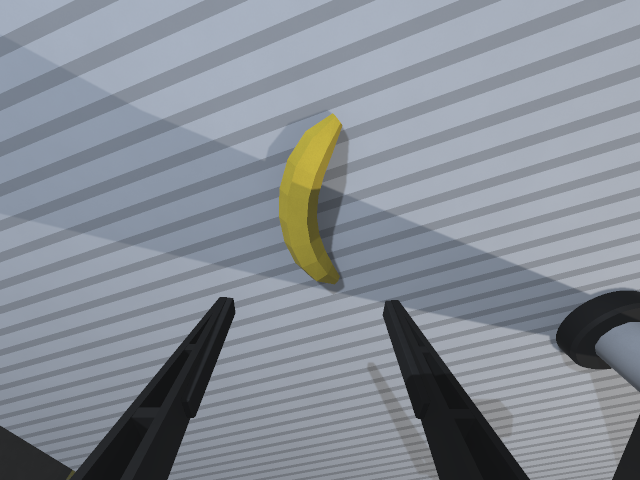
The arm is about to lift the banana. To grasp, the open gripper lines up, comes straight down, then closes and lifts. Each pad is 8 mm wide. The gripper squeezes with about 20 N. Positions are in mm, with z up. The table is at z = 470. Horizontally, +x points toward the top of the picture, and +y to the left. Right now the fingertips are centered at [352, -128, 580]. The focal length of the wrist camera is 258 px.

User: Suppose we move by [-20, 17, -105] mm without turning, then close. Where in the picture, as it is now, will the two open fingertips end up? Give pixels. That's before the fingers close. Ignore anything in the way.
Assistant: [253, 235] and [328, 237]

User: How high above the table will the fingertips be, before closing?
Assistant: 5 mm

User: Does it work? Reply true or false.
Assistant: true

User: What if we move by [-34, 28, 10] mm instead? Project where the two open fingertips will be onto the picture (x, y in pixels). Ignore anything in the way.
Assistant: [174, 382] and [315, 383]

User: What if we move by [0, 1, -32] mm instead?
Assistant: [250, 262] and [367, 264]

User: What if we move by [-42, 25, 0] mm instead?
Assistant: [194, 374] and [321, 375]

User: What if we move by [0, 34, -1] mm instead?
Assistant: [150, 303] and [299, 306]
